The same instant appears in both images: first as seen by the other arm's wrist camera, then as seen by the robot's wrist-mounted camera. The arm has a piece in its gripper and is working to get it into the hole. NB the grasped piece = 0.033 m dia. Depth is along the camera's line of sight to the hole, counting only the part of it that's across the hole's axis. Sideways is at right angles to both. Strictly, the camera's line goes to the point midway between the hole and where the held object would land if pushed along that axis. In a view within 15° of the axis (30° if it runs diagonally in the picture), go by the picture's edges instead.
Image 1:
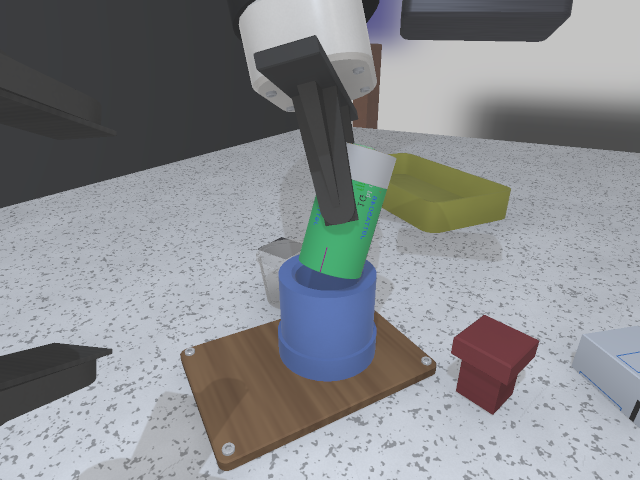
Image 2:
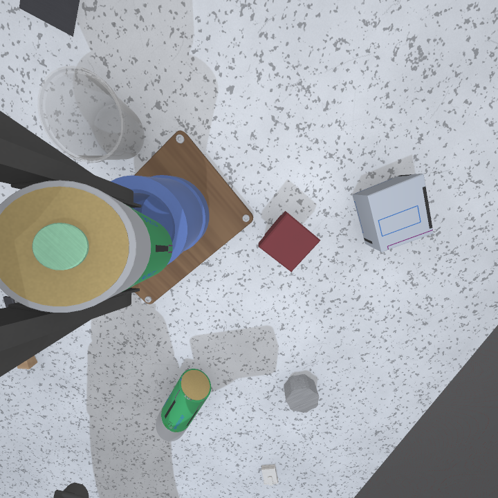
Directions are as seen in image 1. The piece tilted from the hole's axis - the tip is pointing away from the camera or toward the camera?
toward

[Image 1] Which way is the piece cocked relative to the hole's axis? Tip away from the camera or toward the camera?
toward
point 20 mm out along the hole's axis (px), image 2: [117, 233]
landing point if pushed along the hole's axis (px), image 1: [329, 281]
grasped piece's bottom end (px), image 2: [140, 247]
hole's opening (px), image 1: [327, 271]
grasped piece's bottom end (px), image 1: [329, 267]
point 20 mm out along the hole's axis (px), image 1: [327, 237]
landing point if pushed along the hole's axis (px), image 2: [147, 243]

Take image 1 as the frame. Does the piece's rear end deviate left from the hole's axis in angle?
no
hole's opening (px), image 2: [140, 225]
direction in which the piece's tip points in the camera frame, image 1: [-0.27, 0.95, 0.18]

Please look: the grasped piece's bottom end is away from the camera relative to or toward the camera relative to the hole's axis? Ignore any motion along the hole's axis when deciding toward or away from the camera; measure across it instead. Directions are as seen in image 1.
toward

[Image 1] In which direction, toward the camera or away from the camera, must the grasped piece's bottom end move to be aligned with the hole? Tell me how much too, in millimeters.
10.8 mm away

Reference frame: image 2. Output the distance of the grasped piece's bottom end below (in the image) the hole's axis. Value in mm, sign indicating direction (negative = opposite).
+10.8
